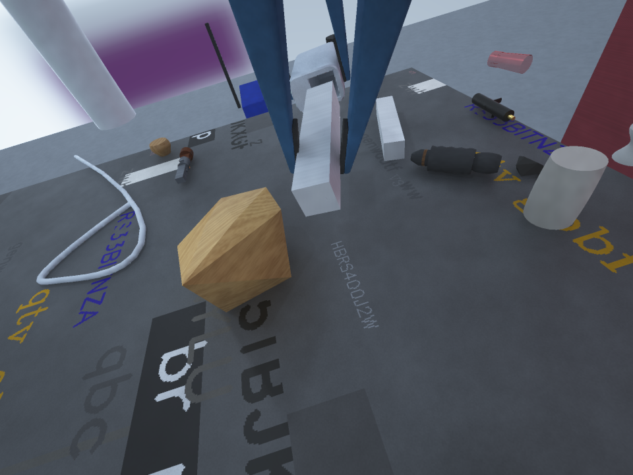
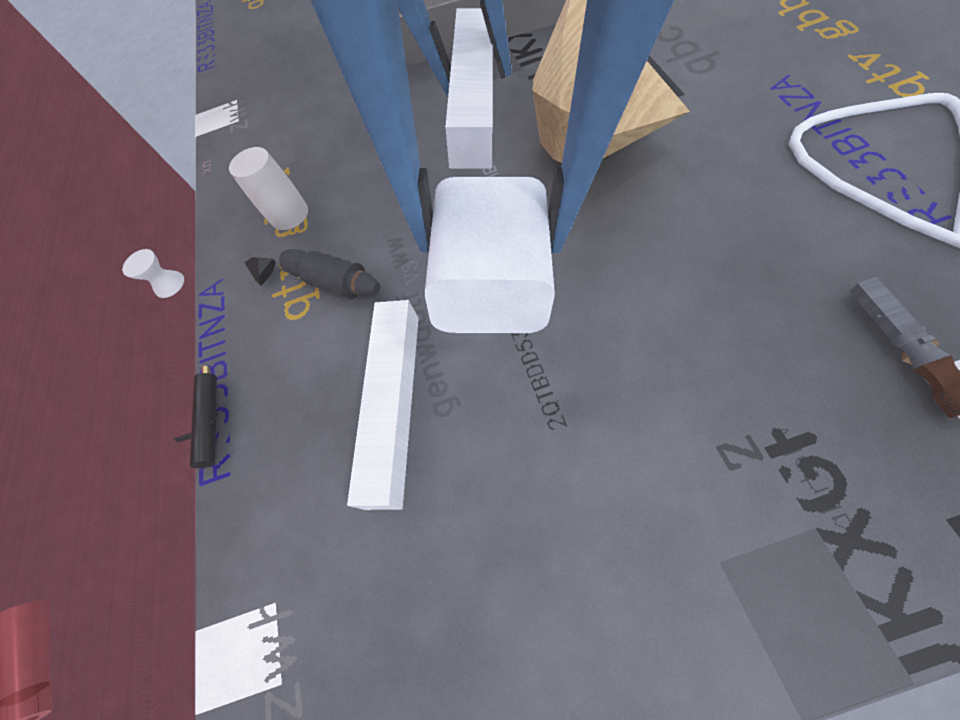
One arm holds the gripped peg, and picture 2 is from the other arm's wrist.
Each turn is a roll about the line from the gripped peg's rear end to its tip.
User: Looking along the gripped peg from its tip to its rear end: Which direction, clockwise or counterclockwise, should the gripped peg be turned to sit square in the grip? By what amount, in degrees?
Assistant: Counterclockwise, 19.0 degrees
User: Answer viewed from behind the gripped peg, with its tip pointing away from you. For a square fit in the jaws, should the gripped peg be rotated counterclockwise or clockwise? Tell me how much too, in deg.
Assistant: Clockwise, 19.0 degrees
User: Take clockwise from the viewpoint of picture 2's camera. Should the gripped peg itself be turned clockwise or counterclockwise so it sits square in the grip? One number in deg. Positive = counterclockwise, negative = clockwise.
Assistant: +19.0
